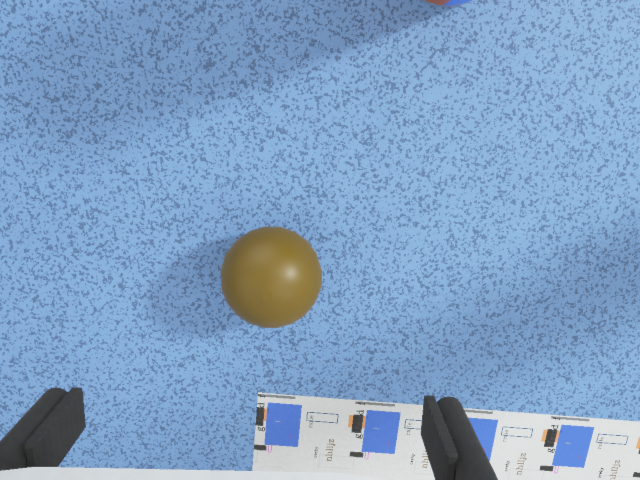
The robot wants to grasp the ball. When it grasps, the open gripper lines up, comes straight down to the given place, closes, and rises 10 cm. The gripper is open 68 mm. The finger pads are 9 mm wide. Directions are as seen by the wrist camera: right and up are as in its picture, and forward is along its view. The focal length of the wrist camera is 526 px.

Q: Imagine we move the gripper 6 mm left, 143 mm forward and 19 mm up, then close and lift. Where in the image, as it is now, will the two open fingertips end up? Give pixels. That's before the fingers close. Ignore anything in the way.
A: [206, 271] and [350, 275]

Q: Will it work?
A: Yes.

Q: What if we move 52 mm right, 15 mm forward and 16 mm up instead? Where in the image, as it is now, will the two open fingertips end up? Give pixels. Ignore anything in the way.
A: [339, 314] and [632, 322]

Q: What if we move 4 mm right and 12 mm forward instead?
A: [126, 388] and [428, 395]
